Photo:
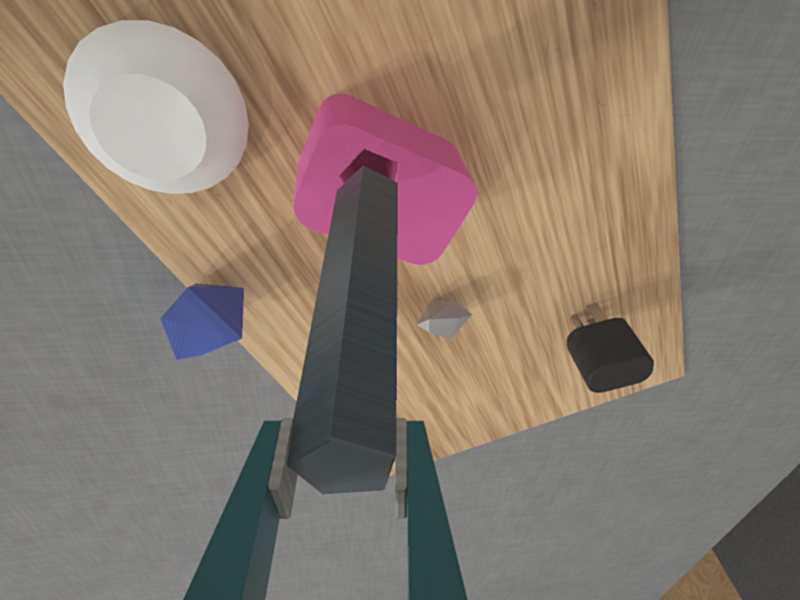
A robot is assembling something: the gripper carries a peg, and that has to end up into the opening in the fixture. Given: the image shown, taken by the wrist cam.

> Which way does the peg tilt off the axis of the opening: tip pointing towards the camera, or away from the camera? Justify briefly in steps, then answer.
If it were straight, the peg would be seen about 28° from end-on
It's seen about 30° from end-on
Its back end leans 30 - 28 = 2° away from the camera, so its tip points towards the camera
Final answer: Towards
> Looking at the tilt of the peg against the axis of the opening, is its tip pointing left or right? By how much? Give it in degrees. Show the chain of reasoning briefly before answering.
Tip at (369, 194)
50 mm back along its center line: (360, 286)
If it were straight, that would be at (381, 280)
The difference has a component of 21.5 px left
At about 3.63 px/mm, that's 21.5 / 3.63 = 5.9 mm
Its back end leans asin(5.9 / 50) = 7° that way, so its tip points right
Final answer: 7 deg right
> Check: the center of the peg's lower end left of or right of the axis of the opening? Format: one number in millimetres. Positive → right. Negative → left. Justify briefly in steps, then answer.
Tip at (369, 194), opening at (370, 178)
Gap along the axis ≈ 15.0 mm
Pushed straight in, it lands at (366, 175)
Its miss has a component of 4.1 px left
Scale that way ≈ 2.65 px/mm
Offset = 4.1 / 2.65 = 1.5 mm
Final answer: -1.5
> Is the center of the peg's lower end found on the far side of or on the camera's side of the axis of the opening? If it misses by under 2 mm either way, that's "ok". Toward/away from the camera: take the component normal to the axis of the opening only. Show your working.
Tip at (369, 194), opening at (370, 178)
Gap along the axis ≈ 15.0 mm
Pushed straight in, it lands at (366, 175)
Its miss has a component of 3.3 px towards the camera
Scale that way ≈ 2.46 px/mm
Offset = 3.3 / 2.46 = 1.3 mm
Final answer: ok
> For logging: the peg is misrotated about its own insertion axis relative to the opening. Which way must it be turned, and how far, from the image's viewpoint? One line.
counterclockwise 2 degrees
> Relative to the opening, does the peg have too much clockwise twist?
Yes.
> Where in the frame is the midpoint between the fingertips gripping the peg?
(346, 434)
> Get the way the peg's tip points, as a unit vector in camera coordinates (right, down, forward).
[0.00, -0.67, 0.74]
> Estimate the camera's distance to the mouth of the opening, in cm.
19.0 cm
